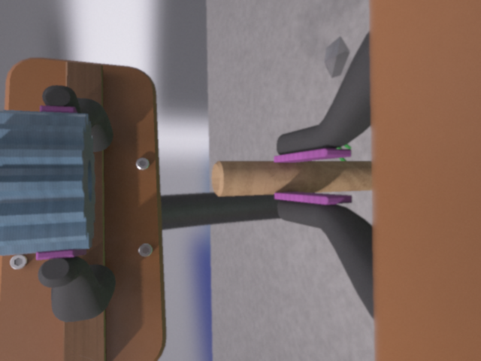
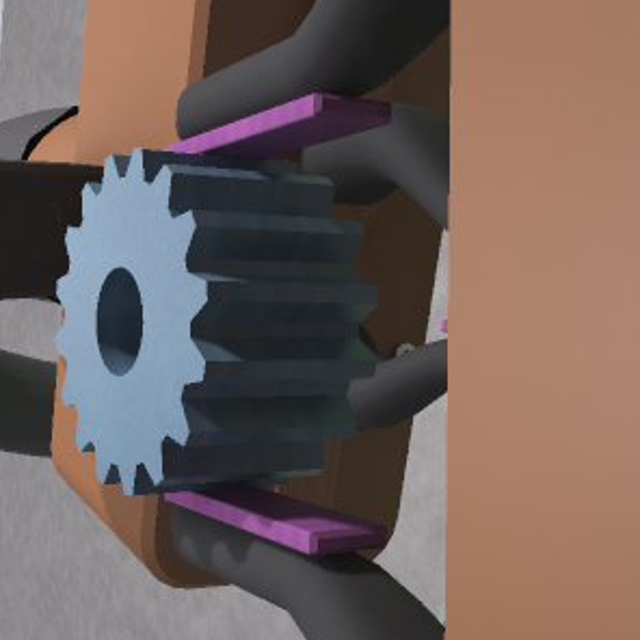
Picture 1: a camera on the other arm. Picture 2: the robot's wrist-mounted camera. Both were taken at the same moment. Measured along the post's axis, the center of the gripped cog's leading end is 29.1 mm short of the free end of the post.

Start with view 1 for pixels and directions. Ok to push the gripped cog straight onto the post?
Yes. It's lined up and straight, so slide it straight on.
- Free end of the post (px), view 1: (215, 178)
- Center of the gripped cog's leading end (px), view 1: (90, 181)
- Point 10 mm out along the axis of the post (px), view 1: (176, 179)
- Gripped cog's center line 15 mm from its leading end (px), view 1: (10, 182)
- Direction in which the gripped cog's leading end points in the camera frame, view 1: [0.94, -0.02, 0.35]
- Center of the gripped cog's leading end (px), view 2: (269, 323)
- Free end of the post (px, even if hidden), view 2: (501, 325)
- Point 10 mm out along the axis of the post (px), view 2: (427, 324)
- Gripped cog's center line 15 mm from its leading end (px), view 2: (123, 321)
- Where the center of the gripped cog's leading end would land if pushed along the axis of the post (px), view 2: (502, 325)
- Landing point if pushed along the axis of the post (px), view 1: (215, 178)
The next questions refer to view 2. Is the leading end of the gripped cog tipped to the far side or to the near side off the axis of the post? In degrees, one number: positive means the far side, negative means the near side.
0
